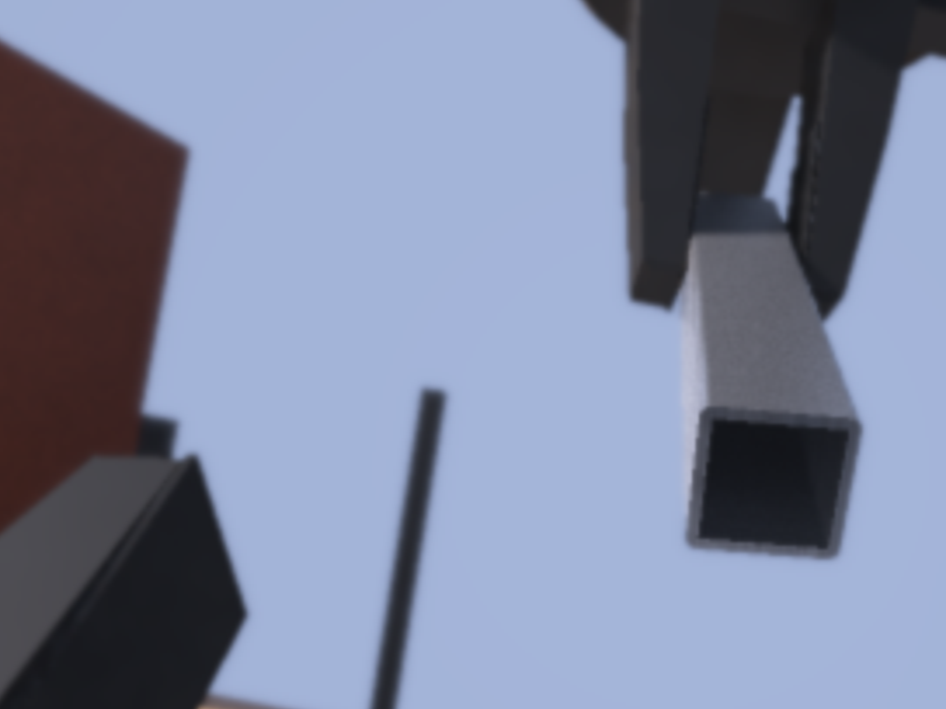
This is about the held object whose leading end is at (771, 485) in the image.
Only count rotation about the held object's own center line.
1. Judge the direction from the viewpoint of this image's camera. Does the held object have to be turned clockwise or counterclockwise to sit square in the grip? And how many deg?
6° clockwise
